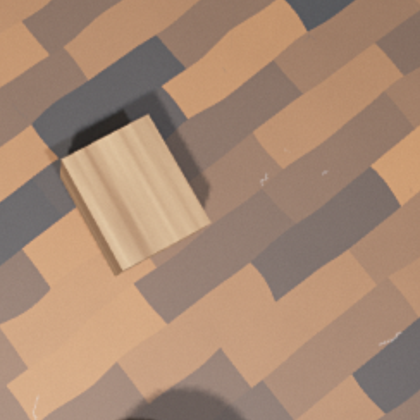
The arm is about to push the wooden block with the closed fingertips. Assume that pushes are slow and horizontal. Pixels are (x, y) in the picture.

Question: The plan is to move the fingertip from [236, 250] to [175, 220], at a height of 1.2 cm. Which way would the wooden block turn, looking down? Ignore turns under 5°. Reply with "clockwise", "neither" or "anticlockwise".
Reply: neither
